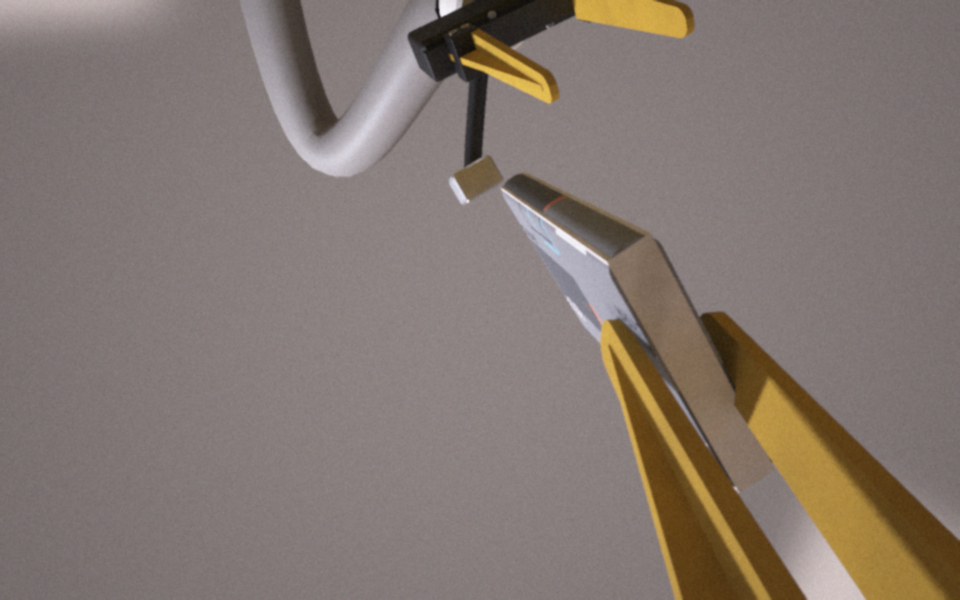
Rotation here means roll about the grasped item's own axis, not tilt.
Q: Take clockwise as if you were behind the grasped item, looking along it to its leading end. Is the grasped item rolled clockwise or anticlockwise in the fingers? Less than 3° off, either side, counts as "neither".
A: Anticlockwise
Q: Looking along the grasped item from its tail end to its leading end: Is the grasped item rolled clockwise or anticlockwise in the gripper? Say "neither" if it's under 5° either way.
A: Anticlockwise
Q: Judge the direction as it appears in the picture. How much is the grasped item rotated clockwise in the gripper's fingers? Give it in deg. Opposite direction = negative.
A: -30
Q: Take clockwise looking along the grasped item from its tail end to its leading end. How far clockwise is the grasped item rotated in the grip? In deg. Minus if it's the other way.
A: -30
